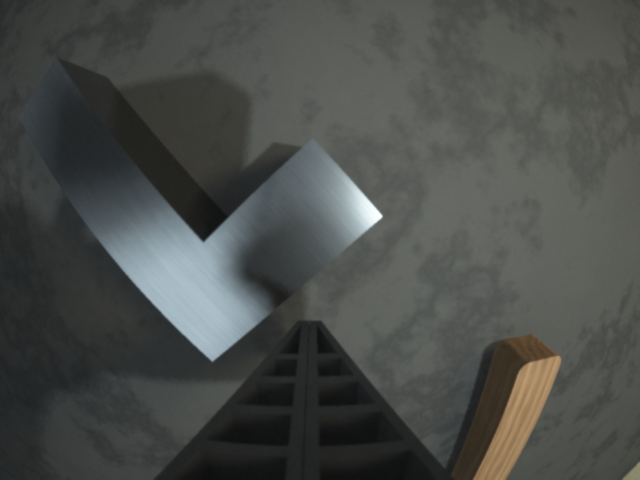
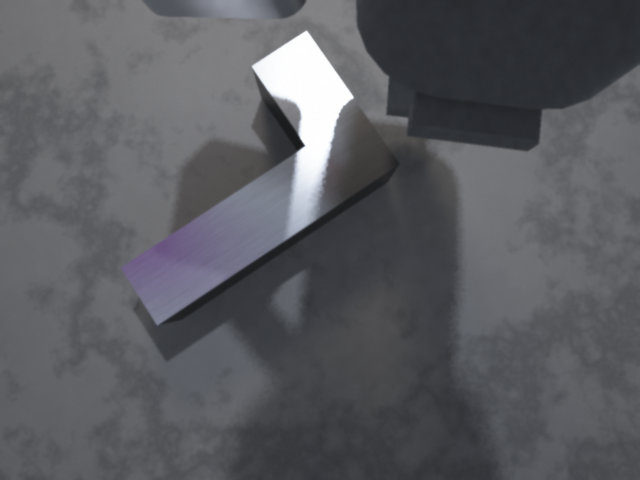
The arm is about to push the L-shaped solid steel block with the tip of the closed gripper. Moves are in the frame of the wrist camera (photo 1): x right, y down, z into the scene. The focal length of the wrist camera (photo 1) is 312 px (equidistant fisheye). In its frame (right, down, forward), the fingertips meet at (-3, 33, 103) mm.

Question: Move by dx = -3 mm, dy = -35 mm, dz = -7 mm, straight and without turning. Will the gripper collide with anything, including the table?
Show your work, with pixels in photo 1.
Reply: Path of the gripper's tip: (309, 336) to (297, 233)
Height above the table: 15 mm to 15 mm
After 10 mm, a finger hits the L-shaped solid steel block at (273, 309).
Answer: Yes

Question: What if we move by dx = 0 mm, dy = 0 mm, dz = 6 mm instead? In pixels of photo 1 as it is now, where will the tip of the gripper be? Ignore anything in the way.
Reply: (310, 330)

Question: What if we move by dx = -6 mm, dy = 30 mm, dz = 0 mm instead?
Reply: (294, 411)

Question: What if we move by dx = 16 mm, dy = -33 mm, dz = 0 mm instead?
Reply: (358, 238)
